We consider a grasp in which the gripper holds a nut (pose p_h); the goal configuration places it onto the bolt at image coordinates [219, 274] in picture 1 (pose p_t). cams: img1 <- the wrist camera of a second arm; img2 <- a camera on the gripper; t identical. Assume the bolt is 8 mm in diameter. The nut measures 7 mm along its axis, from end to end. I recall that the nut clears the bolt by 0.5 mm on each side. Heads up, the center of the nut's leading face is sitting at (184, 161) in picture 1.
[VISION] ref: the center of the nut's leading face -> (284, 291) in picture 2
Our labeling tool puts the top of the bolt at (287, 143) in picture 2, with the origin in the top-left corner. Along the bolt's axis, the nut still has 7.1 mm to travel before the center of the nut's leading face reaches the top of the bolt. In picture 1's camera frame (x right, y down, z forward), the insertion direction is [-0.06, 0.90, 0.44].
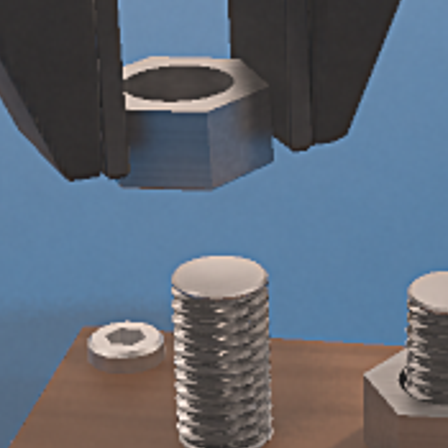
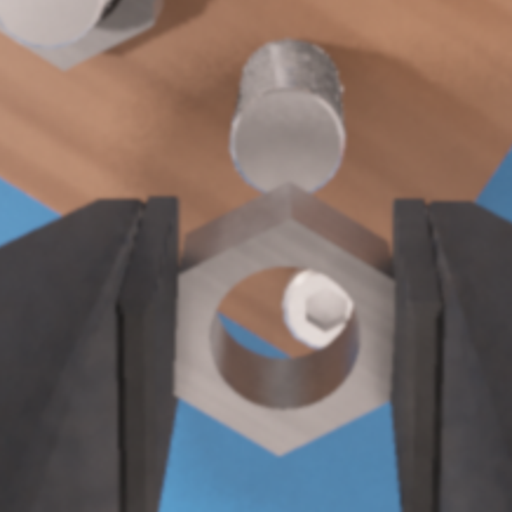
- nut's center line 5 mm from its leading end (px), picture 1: (179, 104)
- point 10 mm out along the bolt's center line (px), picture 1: (215, 160)
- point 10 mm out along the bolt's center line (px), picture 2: (284, 191)
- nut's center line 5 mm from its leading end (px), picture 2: (284, 325)
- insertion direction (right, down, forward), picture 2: [0.00, -0.13, 0.99]
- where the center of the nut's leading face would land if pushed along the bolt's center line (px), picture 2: (286, 251)
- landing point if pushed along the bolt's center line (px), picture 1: (188, 239)
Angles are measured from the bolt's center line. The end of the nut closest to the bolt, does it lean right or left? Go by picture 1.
It leans right.
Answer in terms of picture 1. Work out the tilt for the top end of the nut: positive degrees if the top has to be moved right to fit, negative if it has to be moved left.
+2°
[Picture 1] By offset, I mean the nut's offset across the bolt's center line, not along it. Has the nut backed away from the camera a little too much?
Yes
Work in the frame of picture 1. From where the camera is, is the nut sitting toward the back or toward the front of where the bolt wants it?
back
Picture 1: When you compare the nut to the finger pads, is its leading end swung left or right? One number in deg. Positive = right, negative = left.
2
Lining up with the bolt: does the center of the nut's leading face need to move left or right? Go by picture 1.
right
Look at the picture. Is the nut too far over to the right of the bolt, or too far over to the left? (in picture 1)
left
